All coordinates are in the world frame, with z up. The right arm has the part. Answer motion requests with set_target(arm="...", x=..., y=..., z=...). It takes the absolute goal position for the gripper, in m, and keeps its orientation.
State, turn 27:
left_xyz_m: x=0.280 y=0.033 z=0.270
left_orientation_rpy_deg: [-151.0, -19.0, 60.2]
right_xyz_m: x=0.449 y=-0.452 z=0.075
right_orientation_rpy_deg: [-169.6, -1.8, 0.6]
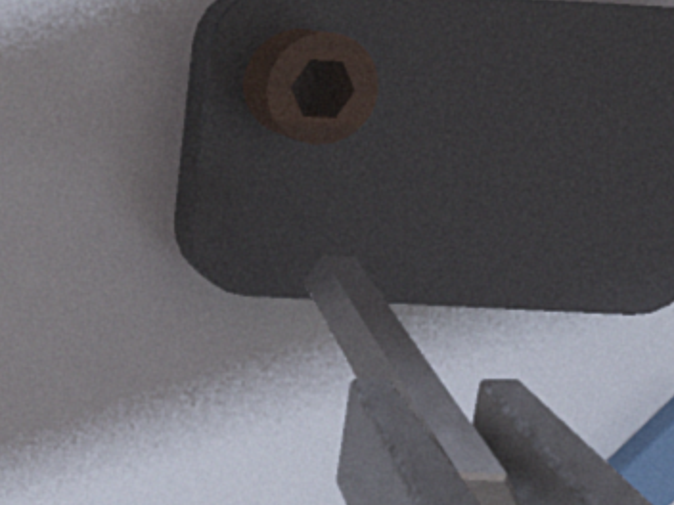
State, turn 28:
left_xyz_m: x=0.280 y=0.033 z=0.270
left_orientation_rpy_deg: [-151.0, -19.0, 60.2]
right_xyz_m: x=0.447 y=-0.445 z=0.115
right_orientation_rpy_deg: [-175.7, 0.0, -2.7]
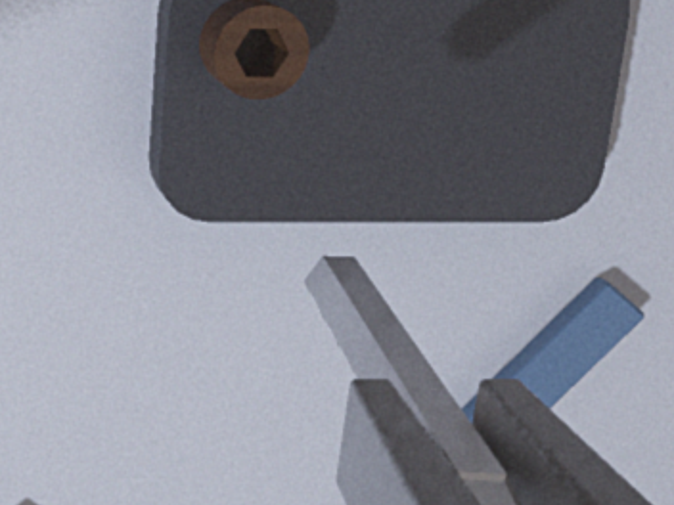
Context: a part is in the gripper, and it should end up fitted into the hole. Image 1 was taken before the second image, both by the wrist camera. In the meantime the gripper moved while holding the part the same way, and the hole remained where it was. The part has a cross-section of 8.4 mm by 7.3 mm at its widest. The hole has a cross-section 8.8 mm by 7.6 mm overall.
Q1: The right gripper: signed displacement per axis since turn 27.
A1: x=-0.002 y=0.007 z=0.040
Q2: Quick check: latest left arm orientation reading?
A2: [-151.0, -19.0, 60.2]
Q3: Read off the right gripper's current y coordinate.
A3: -0.445
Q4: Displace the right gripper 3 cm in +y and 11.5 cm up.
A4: set_target(arm="right", x=0.447, y=-0.415, z=0.230)
